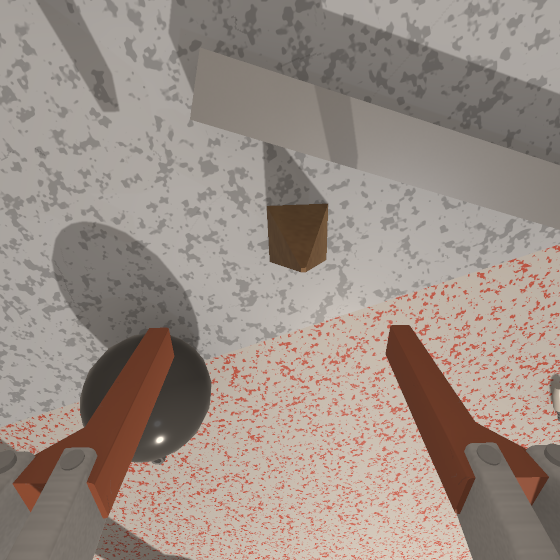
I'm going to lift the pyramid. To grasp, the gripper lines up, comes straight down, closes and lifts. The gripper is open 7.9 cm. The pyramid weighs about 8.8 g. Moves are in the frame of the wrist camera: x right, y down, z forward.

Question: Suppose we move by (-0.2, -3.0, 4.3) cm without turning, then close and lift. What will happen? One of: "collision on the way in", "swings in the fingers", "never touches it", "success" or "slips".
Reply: success

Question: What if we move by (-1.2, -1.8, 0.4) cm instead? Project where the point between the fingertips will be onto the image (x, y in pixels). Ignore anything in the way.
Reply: (248, 292)

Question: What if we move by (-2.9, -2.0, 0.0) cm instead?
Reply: (201, 287)

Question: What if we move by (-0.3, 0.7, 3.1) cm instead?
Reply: (273, 344)

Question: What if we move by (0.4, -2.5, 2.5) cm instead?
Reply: (289, 275)

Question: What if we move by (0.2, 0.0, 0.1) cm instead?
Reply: (285, 340)

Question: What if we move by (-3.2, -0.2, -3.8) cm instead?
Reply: (151, 360)

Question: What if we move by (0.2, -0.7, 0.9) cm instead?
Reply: (284, 320)

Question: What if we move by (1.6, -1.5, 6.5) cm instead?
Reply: (308, 292)
